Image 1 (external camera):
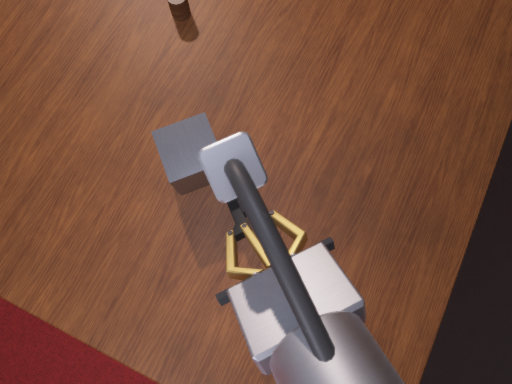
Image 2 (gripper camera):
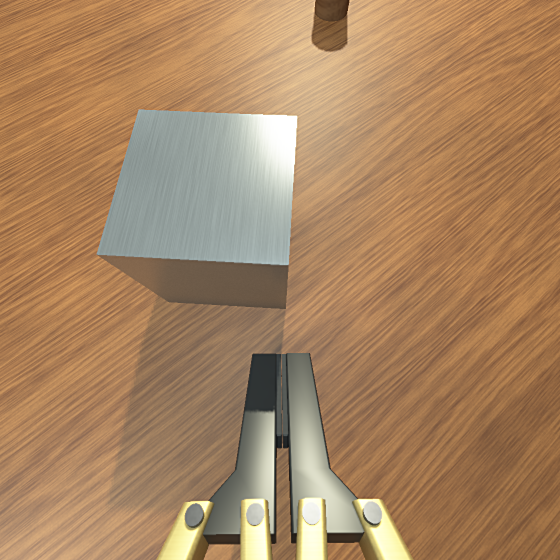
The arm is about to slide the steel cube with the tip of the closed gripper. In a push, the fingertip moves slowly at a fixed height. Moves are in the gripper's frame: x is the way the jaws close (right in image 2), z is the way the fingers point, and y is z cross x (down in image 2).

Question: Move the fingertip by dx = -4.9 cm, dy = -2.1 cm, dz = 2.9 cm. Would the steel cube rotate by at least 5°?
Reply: Yes.
